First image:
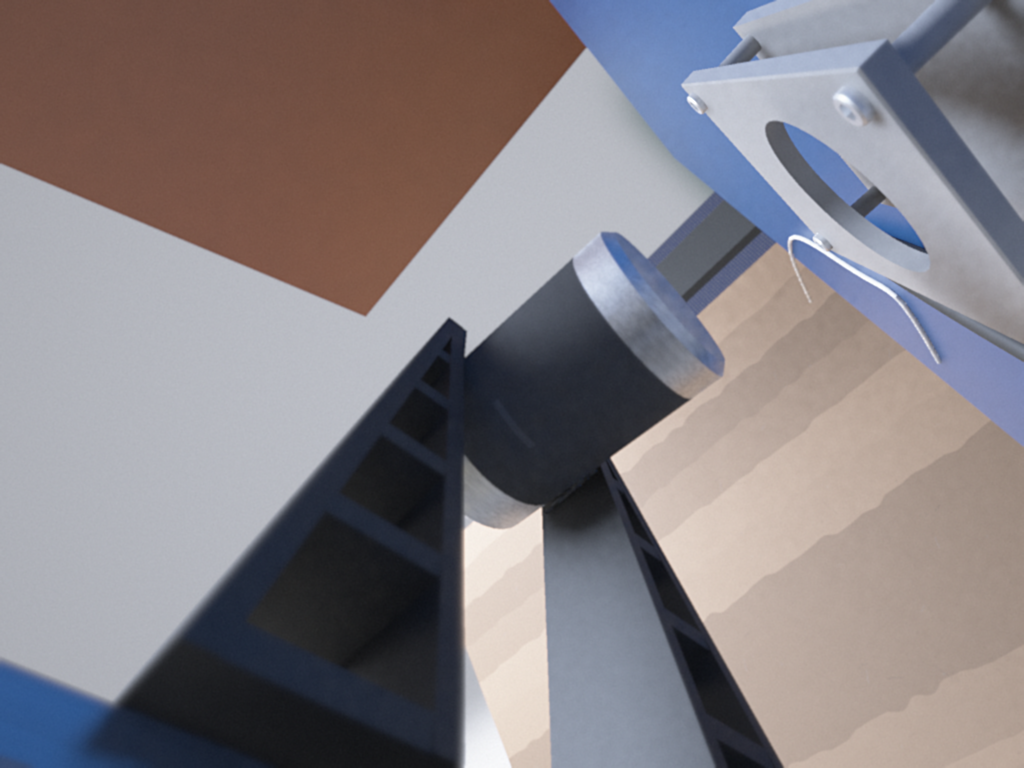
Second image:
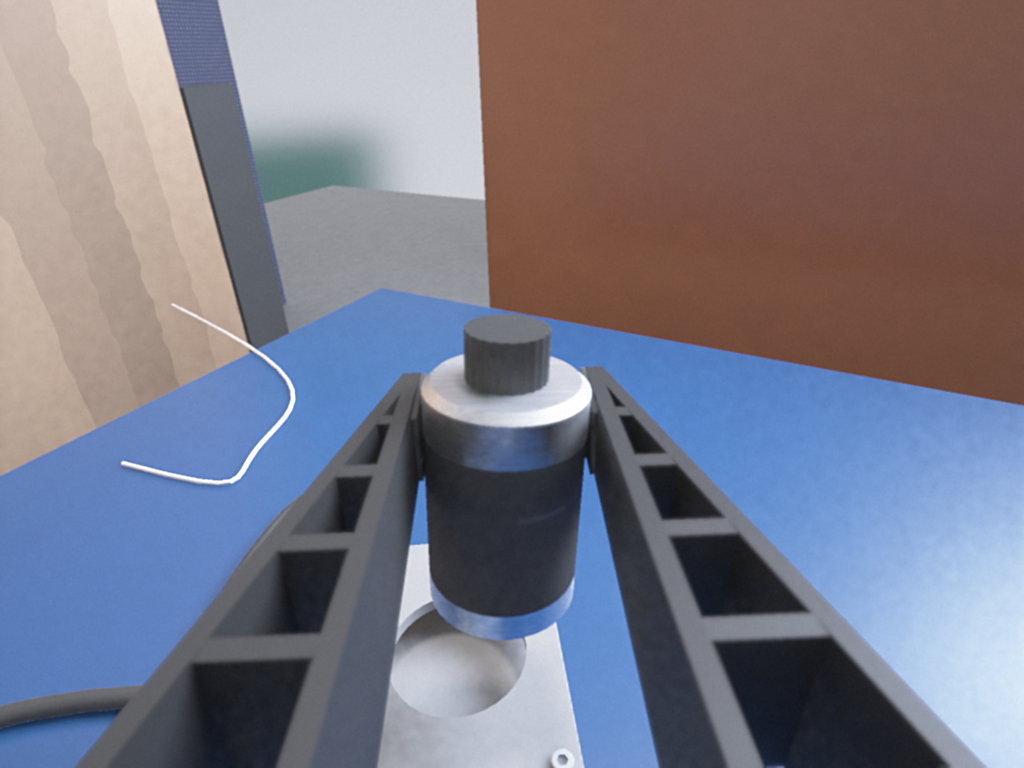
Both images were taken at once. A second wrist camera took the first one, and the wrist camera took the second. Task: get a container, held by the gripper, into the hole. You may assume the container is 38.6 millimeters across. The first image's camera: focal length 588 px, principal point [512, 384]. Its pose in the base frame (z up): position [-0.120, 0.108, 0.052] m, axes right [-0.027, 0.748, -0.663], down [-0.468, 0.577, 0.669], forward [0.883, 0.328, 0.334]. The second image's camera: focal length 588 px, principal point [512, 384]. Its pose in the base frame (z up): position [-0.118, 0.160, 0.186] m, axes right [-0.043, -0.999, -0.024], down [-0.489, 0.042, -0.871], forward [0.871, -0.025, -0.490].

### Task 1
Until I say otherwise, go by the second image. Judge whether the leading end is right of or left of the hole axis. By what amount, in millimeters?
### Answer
right, 14.2 mm
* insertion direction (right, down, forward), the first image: [0.66, -0.67, -0.33]
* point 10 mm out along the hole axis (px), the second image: [455, 628]
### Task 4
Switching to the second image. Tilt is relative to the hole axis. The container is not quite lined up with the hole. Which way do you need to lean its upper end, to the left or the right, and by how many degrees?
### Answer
To the left, 3°
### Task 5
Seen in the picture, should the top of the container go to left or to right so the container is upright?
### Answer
left
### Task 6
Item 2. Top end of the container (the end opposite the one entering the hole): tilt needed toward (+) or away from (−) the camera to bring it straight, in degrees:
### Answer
4°
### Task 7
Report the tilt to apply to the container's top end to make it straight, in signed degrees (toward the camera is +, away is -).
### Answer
+4°
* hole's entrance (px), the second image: [457, 649]
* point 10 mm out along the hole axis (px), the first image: [801, 234]
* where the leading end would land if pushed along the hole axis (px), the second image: [505, 673]
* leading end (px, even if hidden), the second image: [501, 587]
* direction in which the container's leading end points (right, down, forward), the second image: [-0.02, 0.91, 0.42]
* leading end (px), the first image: [670, 296]
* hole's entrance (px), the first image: [842, 197]
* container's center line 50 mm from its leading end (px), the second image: [505, 426]
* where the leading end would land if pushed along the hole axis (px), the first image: [822, 151]
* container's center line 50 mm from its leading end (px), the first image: [501, 434]
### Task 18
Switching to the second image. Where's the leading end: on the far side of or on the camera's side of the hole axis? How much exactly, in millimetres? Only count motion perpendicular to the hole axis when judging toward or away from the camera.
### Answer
camera's side, 10.1 mm
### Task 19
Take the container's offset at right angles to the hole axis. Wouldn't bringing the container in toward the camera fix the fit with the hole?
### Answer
No
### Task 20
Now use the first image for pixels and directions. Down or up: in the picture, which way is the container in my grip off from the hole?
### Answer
up
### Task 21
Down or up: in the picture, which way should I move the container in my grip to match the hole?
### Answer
down
